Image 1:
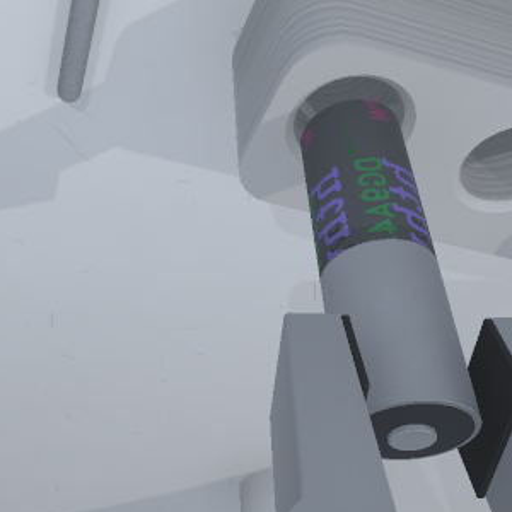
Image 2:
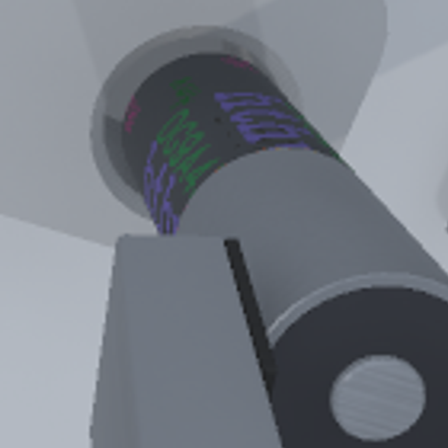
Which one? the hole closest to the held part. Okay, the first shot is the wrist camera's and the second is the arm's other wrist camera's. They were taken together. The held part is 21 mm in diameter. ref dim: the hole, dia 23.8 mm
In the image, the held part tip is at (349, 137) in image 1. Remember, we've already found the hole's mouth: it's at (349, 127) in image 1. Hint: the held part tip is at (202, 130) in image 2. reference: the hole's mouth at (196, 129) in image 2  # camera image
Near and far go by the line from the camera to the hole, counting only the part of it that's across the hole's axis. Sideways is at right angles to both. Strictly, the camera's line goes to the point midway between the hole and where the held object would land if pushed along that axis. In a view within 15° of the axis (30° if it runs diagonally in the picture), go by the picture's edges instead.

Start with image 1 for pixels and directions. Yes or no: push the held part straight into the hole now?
Yes. It's lined up and straight, so guide it straight in.

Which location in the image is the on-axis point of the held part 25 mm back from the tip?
(367, 222)

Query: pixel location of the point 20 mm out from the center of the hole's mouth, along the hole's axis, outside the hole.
(363, 193)

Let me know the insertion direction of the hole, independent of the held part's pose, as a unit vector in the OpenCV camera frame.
[0.03, -0.79, 0.62]

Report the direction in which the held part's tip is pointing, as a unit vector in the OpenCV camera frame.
[0.03, -0.79, 0.62]

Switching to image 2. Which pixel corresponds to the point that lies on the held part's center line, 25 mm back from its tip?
(247, 198)

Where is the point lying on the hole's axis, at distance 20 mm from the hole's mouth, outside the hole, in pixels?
(230, 180)

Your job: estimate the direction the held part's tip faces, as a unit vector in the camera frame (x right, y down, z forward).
[0.03, -0.33, 0.94]

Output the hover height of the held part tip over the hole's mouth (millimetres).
2

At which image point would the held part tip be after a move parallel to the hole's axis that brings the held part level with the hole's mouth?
(199, 125)

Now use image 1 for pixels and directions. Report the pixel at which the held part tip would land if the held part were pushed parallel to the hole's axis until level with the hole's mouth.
(347, 129)

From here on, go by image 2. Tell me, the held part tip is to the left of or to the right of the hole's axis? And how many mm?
0 mm

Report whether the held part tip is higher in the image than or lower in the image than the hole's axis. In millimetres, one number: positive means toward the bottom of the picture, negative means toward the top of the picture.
-1
